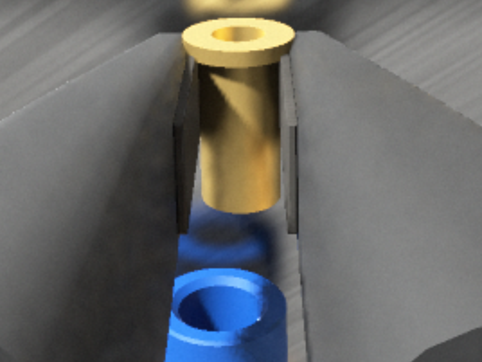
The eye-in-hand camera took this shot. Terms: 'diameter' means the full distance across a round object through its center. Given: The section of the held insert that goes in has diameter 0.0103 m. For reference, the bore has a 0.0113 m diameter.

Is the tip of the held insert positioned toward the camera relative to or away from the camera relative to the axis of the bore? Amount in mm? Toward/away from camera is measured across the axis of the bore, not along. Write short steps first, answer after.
Leading end at (241, 194), bore at (219, 302)
Gap along the axis ≈ 15.7 mm
Pushed straight in, it lands at (243, 298)
Its miss has a component of 3.0 px away from the camera
Scale that way ≈ 4.2 px/mm
Offset = 3.0 / 4.2 = 0.7 mm
Answer: away, 0.7 mm
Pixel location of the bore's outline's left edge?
(178, 303)
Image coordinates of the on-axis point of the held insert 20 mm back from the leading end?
(238, 49)
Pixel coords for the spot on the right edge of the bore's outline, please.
(261, 301)
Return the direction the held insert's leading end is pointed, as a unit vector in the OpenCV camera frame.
[0.03, 0.96, 0.28]
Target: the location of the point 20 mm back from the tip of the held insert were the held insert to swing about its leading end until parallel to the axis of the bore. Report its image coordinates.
(238, 49)
